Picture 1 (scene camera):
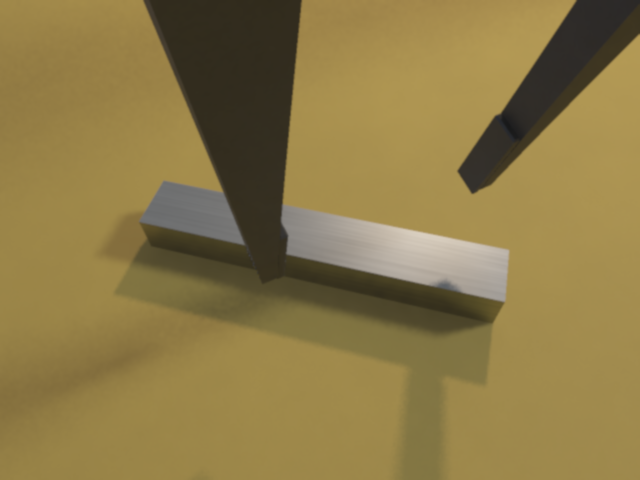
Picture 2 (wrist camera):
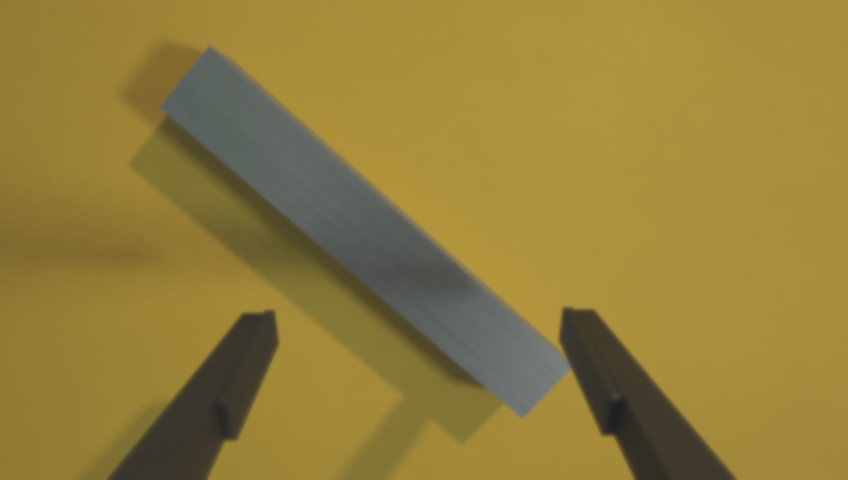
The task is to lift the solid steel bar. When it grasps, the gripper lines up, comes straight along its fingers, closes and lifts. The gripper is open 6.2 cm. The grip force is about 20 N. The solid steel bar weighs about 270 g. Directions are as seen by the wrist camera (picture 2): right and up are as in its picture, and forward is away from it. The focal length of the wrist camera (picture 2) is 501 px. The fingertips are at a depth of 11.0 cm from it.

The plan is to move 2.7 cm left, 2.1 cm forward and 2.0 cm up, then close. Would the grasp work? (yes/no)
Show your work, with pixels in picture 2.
Open fingertips: (196, 237) and (433, 235)
Their height above the table: 1.0 cm
Way in: a finger hits the solid steel bar at (440, 259).
Answer: no

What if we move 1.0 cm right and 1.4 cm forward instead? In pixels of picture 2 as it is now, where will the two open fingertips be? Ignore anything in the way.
(336, 316) and (586, 314)

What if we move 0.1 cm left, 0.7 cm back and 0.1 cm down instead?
(262, 335) and (563, 332)

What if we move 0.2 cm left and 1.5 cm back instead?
(243, 339) and (569, 336)
